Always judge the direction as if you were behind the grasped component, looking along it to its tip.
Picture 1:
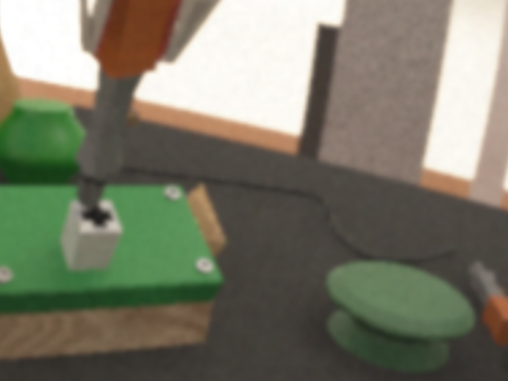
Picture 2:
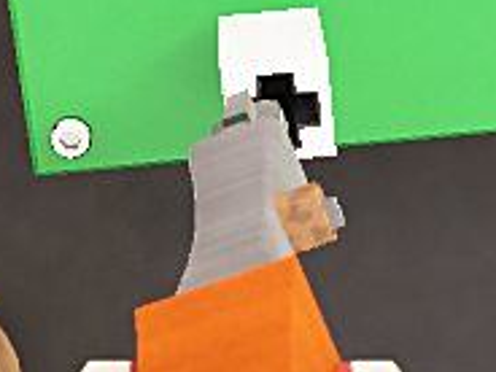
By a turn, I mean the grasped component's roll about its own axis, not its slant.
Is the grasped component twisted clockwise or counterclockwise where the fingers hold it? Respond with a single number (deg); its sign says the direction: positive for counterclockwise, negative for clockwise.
22

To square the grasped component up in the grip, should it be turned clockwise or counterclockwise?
Clockwise

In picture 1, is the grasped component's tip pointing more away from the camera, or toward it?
Away

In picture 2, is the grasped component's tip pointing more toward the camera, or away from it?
Away
